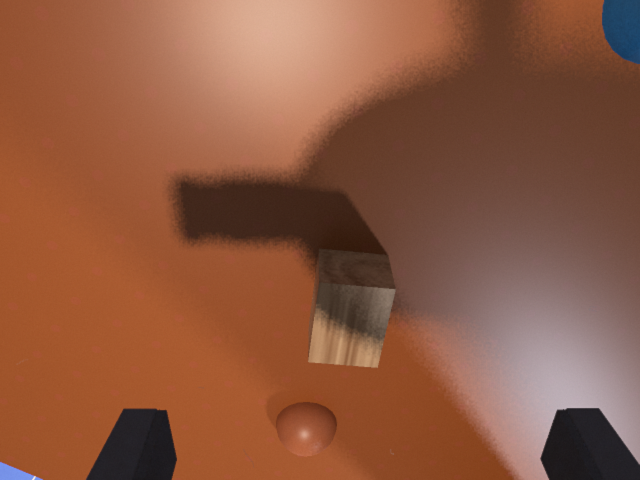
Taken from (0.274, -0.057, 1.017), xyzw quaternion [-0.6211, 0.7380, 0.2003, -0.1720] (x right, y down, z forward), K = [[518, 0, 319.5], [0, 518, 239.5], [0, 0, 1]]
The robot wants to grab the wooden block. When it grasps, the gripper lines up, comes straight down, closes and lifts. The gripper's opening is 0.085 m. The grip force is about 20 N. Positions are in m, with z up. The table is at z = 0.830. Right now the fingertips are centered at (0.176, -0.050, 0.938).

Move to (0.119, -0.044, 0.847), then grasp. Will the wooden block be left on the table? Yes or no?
No

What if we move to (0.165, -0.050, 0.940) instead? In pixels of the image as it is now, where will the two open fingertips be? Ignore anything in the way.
(185, 474) and (548, 473)

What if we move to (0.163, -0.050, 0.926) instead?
(200, 430) and (527, 430)
